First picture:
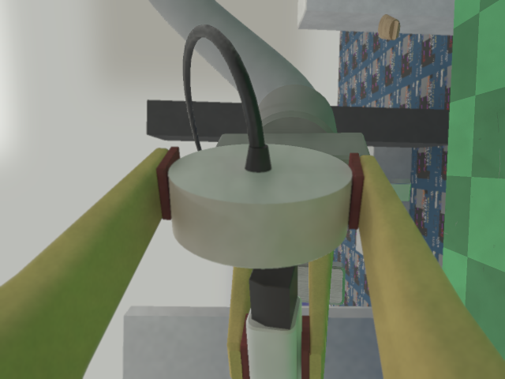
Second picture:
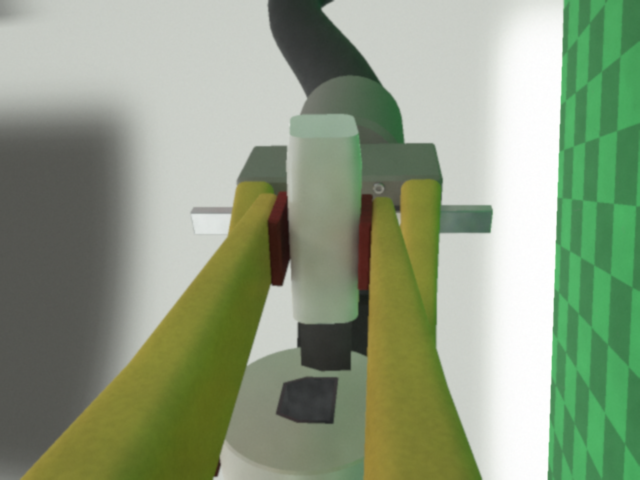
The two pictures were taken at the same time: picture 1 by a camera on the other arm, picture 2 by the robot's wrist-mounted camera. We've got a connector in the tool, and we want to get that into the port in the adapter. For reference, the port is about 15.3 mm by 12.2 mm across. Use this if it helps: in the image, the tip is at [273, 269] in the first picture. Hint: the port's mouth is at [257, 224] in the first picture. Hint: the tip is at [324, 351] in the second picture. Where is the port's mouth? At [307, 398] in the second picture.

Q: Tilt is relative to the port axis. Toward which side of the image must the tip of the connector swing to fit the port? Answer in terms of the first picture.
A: Right
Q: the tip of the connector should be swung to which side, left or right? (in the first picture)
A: right
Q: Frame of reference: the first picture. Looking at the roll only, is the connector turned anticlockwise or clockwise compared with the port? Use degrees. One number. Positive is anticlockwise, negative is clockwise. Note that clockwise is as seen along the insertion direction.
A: 7
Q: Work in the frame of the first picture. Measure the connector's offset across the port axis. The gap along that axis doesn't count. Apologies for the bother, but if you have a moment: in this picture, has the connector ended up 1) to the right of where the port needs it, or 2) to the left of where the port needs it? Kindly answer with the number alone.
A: 1
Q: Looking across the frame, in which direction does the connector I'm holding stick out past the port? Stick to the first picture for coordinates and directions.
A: To the right.
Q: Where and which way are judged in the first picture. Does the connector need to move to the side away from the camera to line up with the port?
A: Yes
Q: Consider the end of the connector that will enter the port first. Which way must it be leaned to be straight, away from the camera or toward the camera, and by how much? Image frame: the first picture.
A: Away from the camera, 5°
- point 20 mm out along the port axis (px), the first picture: [257, 286]
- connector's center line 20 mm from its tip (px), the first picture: [275, 324]
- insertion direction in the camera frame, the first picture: [0.01, -0.93, -0.36]
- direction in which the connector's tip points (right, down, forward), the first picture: [-0.04, -0.90, -0.43]
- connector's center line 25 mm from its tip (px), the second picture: [324, 262]
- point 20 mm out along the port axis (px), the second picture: [303, 329]
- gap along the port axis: 13 mm
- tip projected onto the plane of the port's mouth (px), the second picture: [327, 393]
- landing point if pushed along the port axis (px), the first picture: [274, 228]
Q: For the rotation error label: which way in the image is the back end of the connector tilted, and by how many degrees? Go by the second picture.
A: Right, 2°
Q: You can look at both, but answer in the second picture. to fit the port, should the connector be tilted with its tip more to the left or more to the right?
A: right
